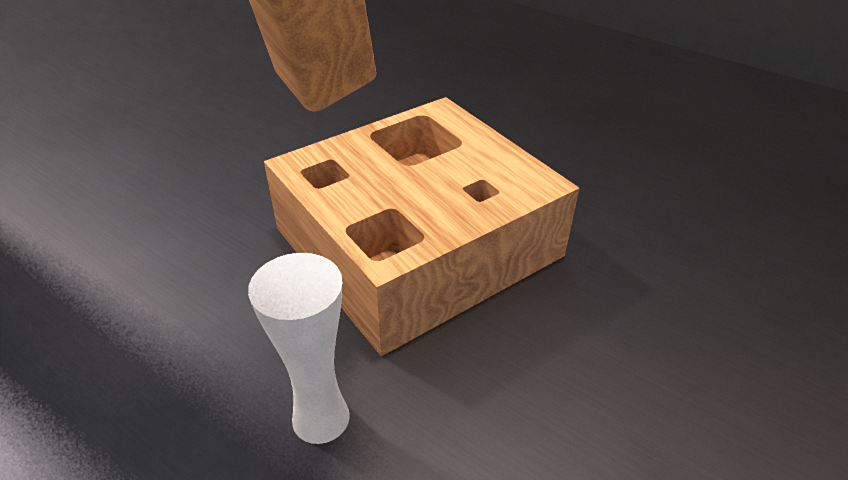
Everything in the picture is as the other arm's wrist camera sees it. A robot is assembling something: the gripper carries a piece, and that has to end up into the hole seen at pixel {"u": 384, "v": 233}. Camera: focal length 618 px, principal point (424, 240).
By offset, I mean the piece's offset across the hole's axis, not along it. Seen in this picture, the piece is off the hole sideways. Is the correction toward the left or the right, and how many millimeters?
Toward the right, 15.6 mm

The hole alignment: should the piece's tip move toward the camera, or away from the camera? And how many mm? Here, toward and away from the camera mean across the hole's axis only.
away, 7.9 mm

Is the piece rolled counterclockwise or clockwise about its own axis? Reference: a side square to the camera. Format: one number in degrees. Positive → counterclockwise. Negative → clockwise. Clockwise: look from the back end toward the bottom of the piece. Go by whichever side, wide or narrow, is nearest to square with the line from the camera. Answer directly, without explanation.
+20

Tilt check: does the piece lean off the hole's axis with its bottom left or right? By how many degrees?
right, 5 degrees

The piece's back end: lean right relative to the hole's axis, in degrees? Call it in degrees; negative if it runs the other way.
-5

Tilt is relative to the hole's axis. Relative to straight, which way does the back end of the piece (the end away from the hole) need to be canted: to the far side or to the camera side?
Far side

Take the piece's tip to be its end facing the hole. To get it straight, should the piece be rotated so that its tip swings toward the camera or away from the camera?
Toward the camera

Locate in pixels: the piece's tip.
(325, 70)

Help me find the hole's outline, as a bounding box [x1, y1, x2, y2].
[341, 206, 428, 264]

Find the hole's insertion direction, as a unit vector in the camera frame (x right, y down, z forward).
[-0.01, 0.74, 0.67]

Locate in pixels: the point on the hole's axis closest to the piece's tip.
(375, 55)

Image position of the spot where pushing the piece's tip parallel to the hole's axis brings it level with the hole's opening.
(344, 250)
